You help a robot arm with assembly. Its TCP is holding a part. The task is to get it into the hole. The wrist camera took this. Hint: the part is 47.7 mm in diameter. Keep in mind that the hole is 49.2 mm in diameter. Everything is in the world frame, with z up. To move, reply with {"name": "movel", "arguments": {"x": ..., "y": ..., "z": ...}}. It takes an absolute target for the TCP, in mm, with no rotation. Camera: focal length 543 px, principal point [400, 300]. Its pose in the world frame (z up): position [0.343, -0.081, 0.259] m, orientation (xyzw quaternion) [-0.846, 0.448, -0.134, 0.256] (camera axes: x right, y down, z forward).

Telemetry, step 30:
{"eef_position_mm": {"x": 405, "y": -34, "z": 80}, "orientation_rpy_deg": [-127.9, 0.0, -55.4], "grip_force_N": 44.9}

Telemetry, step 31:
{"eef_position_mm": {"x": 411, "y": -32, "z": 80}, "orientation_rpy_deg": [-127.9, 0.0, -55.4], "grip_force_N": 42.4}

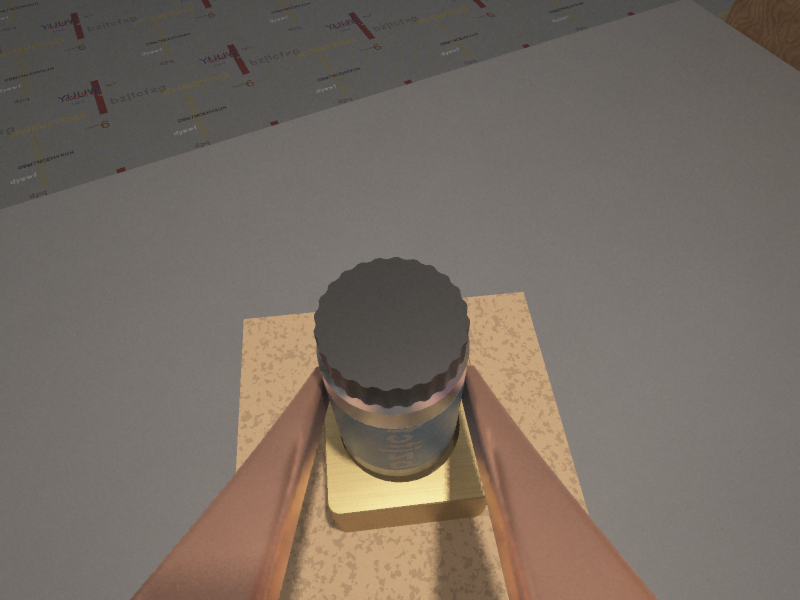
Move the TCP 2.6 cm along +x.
{"name": "movel", "arguments": {"x": 437, "y": -32, "z": 80}}
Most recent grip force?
42.4 N
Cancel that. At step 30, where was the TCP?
{"x": 405, "y": -34, "z": 80}
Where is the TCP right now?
{"x": 411, "y": -32, "z": 80}
